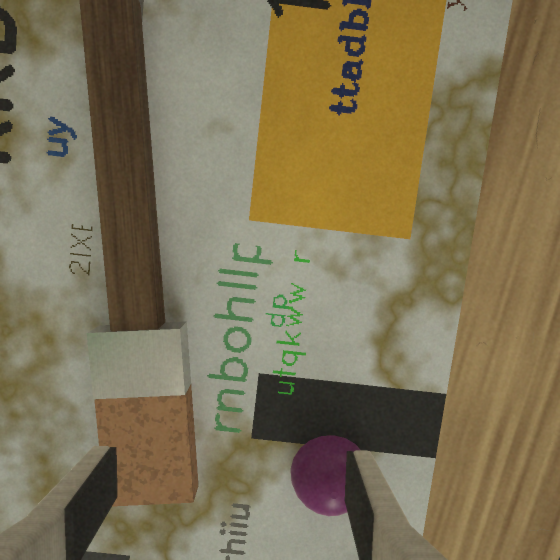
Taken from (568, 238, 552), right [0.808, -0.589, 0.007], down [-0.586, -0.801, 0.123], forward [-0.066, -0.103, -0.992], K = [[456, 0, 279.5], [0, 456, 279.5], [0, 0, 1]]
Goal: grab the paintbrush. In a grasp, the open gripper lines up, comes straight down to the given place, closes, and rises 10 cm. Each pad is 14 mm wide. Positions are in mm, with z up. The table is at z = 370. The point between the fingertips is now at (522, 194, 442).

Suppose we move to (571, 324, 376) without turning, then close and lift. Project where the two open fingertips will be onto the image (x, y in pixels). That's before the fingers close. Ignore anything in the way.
(63, 23) and (223, 27)

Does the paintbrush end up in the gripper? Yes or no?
Yes

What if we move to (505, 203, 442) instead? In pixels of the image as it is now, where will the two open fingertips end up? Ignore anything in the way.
(46, 480) and (273, 484)

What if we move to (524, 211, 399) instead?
(135, 360) and (303, 363)
